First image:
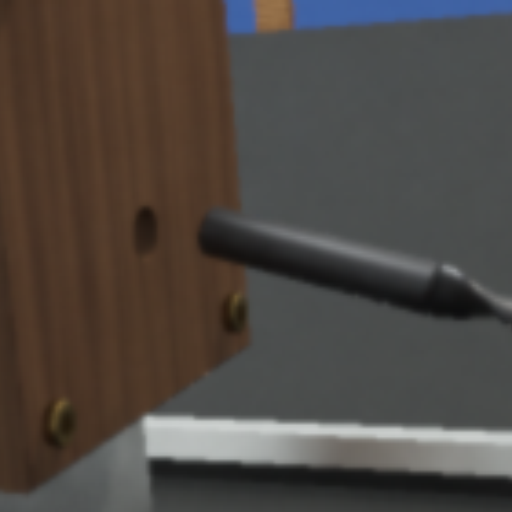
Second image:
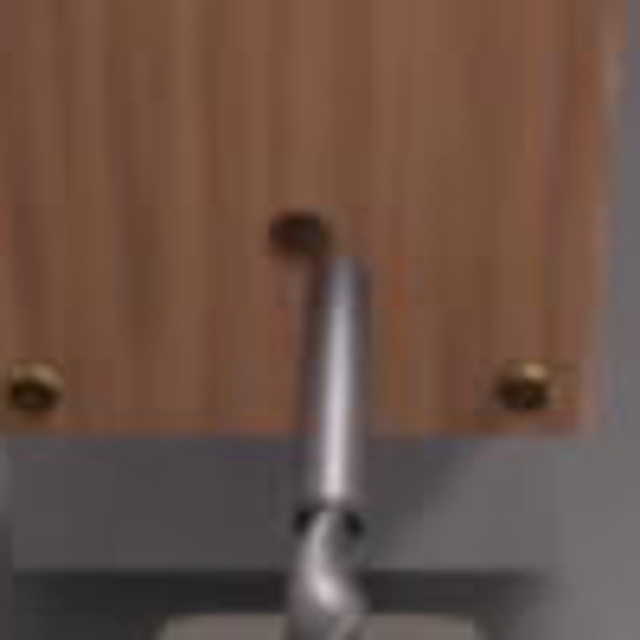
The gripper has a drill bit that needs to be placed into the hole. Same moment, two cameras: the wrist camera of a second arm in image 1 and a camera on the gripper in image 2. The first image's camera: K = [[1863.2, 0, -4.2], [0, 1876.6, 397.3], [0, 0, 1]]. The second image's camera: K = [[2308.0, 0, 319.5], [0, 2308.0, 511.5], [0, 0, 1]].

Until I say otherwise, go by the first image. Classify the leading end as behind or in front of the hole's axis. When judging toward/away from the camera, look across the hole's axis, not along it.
behind

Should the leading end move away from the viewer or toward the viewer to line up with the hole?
toward

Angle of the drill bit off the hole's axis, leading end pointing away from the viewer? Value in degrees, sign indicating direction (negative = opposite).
-1

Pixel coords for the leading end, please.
(207, 230)

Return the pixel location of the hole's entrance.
(145, 233)

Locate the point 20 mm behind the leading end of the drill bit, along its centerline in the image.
(383, 276)

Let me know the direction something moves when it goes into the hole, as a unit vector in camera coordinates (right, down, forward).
[-0.85, -0.06, 0.53]

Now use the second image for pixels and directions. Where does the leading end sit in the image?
(339, 280)

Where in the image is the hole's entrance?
(299, 241)

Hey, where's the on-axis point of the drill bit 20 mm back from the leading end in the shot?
(331, 465)

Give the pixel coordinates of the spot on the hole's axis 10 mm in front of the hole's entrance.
(298, 304)

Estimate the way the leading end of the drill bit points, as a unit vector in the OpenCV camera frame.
[0.03, -0.75, 0.66]

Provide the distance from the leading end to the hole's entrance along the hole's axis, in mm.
5.7 mm

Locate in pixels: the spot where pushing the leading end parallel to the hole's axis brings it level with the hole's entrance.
(338, 245)

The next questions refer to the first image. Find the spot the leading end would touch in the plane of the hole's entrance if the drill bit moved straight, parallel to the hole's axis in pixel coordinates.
(159, 229)
